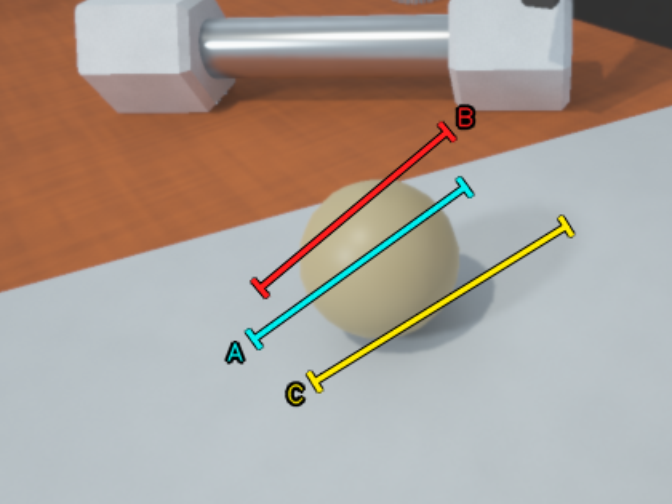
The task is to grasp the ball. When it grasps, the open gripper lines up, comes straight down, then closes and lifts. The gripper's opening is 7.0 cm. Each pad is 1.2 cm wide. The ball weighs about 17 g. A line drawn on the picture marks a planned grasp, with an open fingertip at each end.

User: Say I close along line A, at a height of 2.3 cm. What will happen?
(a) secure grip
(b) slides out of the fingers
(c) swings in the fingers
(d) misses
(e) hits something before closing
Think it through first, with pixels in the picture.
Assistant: Open fingertips: (254, 339) and (464, 187)
Way in: clear.
The fingers overlap it by 1.5 cm from their tips.
Width at the pads: 3.6 cm
Once gripped, the pads press on it about 10° from head-on.
Weight: about 17 g
Center of mass: (380, 258), 0.1 cm horizontally from the middle of where it's gripped
The pads can hold that.
Answer: a
